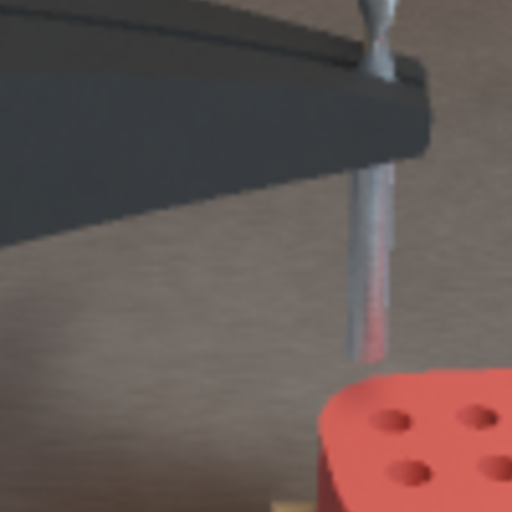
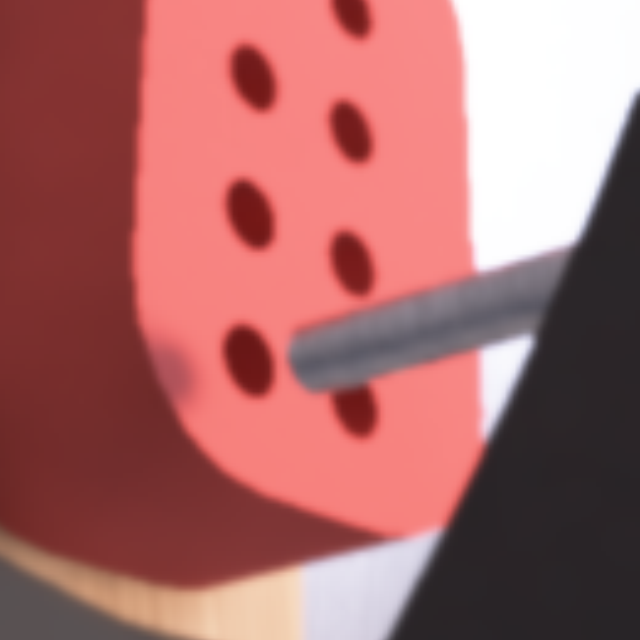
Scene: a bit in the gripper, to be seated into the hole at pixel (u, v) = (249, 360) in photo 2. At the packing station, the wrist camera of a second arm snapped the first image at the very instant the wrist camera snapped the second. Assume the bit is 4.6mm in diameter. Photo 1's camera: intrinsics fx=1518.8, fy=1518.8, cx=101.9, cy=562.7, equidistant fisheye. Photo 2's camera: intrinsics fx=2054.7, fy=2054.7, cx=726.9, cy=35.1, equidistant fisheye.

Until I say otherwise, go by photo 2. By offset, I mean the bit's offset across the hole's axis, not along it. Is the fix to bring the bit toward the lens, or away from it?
Away from the lens, 3.9 mm.
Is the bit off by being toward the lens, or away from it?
Toward the lens, 3.9 mm.
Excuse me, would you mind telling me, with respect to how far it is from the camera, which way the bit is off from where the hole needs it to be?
Too near the camera
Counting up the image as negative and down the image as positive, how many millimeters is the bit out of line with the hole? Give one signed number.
+1.2 mm
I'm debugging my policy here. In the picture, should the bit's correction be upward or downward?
Upward
